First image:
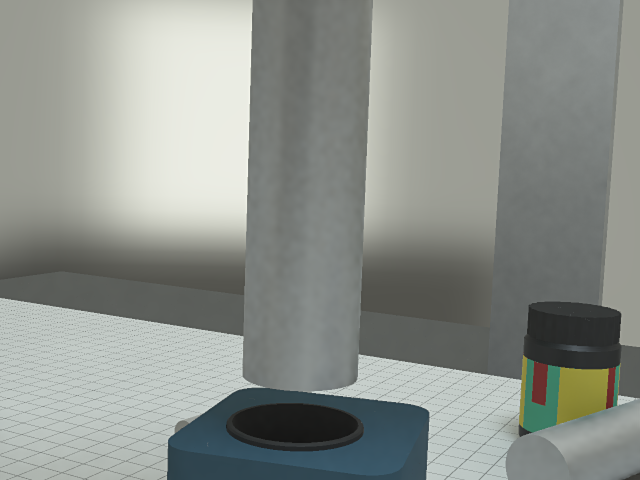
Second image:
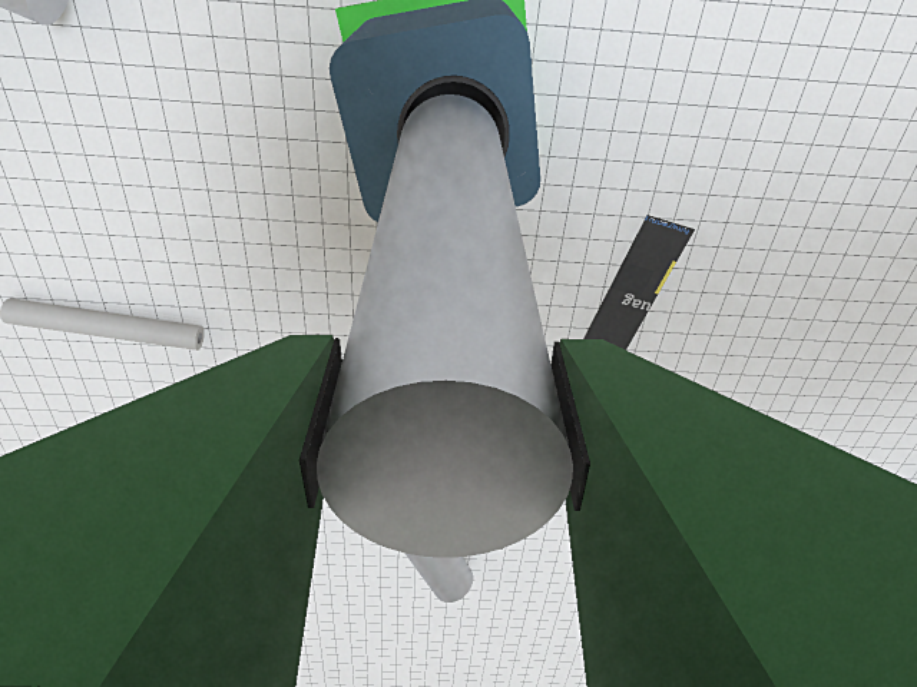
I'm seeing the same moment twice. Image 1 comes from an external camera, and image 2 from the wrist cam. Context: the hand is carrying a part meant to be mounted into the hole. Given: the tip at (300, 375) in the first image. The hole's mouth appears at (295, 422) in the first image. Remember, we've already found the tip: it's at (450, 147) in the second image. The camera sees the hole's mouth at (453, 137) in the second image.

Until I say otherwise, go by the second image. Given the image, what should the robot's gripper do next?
It's lined up and straight, so guide it straight in.
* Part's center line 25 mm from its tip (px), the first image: (303, 268)
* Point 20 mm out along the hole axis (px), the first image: (298, 336)
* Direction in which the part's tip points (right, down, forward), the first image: [-0.04, 0.99, 0.10]
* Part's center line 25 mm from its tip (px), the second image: (449, 179)
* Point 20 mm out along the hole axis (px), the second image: (453, 159)
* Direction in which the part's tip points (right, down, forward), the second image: [-0.01, -0.57, 0.82]
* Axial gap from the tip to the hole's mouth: 11 mm
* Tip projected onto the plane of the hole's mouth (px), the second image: (450, 136)
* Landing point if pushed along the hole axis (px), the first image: (298, 421)
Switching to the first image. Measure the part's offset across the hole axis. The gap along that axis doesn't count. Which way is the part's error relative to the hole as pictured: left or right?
Right
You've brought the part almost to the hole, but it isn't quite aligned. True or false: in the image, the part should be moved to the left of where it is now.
True
